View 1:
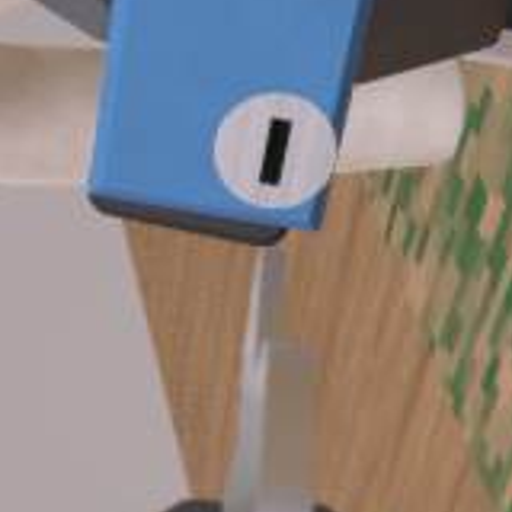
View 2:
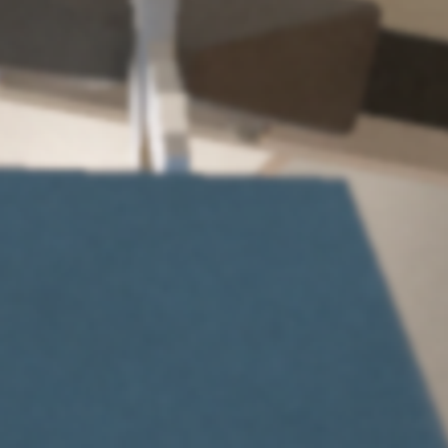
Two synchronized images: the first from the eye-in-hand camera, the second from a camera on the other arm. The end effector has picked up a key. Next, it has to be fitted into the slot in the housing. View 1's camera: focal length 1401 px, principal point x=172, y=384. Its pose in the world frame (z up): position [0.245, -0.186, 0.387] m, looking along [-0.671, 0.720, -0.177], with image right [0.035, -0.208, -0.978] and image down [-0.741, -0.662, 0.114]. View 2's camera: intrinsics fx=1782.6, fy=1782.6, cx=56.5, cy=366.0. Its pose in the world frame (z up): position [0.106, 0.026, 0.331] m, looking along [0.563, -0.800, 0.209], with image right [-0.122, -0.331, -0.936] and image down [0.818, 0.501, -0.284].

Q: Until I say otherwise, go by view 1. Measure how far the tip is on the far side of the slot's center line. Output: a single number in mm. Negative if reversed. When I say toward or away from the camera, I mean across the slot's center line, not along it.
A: -0.6
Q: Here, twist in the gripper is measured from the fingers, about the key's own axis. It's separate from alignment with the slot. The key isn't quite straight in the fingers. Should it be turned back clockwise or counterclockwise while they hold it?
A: It should be turned back counterclockwise, 11 degrees.
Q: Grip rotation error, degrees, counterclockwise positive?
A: -11°
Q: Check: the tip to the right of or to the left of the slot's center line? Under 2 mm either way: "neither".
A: neither
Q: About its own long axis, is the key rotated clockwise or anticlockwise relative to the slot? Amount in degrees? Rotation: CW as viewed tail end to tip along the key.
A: 2 degrees clockwise
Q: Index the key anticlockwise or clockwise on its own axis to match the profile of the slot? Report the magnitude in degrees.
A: 2 degrees anticlockwise
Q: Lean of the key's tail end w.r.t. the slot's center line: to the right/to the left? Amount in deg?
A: 1 degree left
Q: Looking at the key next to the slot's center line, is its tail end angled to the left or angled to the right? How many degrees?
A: 1 degree left
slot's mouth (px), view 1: x=275, y=152
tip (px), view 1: x=267, y=271
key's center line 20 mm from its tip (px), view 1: x=258, y=382
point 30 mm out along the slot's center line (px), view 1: x=275, y=274
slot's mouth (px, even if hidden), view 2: x=207, y=320
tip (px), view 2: x=177, y=172
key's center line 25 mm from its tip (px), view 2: x=161, y=89
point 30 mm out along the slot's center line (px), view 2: x=189, y=169
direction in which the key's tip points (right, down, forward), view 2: [-0.01, 0.39, -0.92]
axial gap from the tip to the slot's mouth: 30.6 mm
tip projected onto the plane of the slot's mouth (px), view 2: x=192, y=326
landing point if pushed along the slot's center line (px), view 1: x=268, y=147
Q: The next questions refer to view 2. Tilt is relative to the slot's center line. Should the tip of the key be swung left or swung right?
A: It should be swung left.
